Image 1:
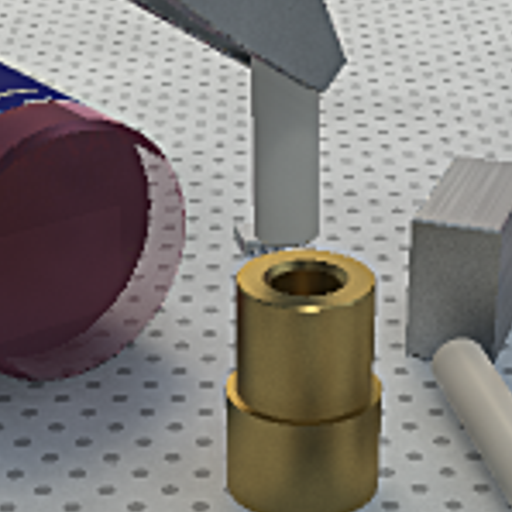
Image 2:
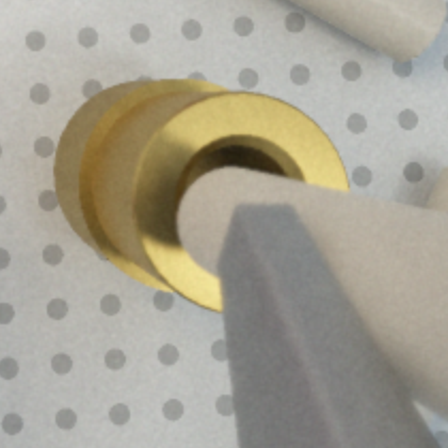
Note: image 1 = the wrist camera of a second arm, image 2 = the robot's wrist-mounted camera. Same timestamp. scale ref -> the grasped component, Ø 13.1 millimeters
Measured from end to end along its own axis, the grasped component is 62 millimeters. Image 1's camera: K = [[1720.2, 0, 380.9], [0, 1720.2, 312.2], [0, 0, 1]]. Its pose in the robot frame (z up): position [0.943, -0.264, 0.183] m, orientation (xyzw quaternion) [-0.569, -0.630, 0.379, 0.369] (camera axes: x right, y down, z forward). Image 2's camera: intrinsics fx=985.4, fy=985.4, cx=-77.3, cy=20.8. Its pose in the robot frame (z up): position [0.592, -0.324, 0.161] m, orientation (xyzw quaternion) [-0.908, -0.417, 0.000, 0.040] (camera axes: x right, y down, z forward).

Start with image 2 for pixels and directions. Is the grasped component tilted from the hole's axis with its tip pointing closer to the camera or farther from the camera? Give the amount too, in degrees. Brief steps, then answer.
If it were straight, the grasped component would be seen about 20° from end-on
It's seen about 18° from end-on
Its rear end leans 20 - 18 = 2° closer to the camera, so its tip points farther from the camera
=> 2° farther

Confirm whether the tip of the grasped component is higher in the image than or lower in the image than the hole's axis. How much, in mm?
2.7 mm lower

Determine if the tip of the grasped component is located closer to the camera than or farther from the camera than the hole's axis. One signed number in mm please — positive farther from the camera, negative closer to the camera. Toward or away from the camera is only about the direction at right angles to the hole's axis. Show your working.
Image 2: tip at (231, 222), hole at (242, 202)
Image 1: tip at (286, 236), hole at (306, 277)
Let g be the gap along the axis, d the offset away from image 2's camera, and s the offset downward in image 2
s ≈ 2.7 mm
In image 2 it looks -0.7 mm out along the axis: 0.35 g + 0.94 d - 0.03 s = -0.7
In image 1 it looks 8.1 mm out along the axis: 0.91 g - 0.39 d - 0.17 s = 8.1
Solving: g = 7.9 mm, d = -3.6 mm
=> -3.6
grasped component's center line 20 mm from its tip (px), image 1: (285, 141)
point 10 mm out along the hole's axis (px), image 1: (306, 231)
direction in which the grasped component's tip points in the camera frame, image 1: [-0.01, 0.91, 0.42]
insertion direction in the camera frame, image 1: [-0.03, 0.90, 0.44]
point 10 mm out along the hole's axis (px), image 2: (273, 212)
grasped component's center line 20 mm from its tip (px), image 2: (294, 248)
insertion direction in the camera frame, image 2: [-0.03, 0.07, 1.00]
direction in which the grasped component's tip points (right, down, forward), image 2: [0.00, 0.08, 1.00]
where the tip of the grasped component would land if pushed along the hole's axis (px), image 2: (209, 214)
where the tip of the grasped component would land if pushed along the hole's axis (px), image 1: (286, 272)
